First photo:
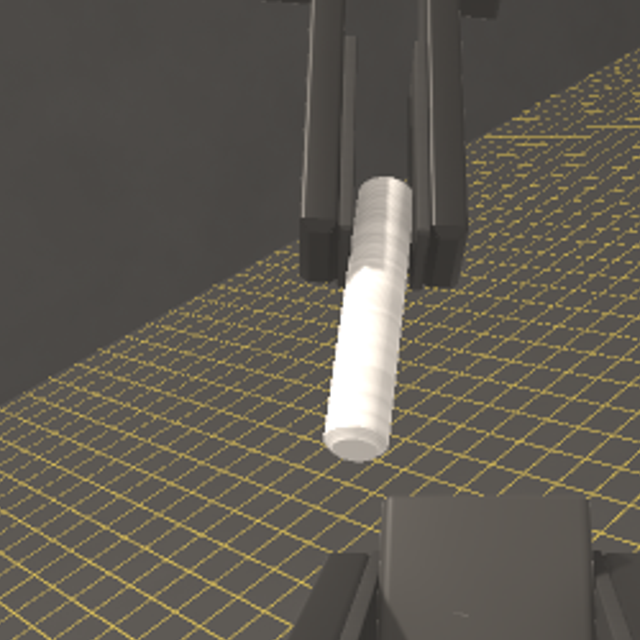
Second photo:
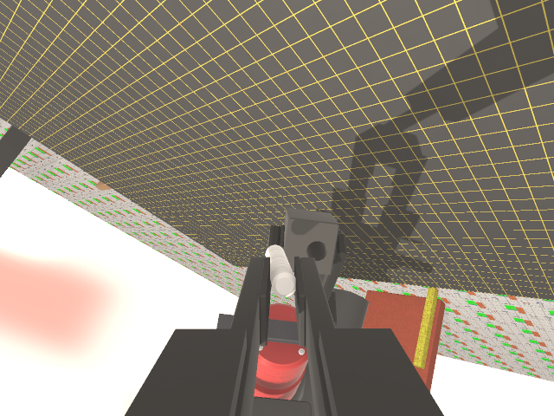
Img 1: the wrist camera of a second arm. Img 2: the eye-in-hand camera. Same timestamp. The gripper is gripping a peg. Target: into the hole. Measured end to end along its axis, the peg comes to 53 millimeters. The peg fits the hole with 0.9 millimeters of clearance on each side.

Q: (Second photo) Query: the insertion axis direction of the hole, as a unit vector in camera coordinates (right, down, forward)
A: [-0.02, -0.20, 0.98]
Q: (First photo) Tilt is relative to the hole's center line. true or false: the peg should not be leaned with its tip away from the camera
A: false
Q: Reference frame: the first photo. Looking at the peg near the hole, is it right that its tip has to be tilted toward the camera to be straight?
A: No
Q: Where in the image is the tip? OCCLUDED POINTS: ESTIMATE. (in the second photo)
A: x=274, y=253
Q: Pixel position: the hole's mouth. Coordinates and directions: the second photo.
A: x=316, y=251
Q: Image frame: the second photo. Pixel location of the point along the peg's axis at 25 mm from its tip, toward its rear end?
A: x=278, y=266
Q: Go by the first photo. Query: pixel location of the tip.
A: x=355, y=450
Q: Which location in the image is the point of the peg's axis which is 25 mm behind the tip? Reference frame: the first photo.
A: x=371, y=318
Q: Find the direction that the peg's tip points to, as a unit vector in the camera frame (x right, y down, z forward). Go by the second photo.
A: [-0.08, -0.12, 0.99]
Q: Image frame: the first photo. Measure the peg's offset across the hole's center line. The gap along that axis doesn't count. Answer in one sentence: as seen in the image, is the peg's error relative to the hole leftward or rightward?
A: Its error is leftward.
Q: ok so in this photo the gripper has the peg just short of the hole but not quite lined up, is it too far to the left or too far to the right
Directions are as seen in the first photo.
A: too far to the left
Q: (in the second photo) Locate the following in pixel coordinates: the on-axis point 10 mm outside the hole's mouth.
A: x=319, y=257
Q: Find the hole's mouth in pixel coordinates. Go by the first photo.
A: x=513, y=526
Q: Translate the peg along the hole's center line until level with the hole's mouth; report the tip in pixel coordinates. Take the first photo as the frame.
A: x=350, y=526
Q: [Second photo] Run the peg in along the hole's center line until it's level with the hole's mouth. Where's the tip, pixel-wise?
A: x=274, y=246
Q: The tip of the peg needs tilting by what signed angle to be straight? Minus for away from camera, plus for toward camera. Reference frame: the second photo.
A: +4°
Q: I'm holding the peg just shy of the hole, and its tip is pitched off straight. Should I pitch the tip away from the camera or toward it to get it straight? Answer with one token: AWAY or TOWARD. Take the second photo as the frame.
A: TOWARD
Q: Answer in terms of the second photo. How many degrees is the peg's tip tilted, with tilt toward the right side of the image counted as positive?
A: -4°
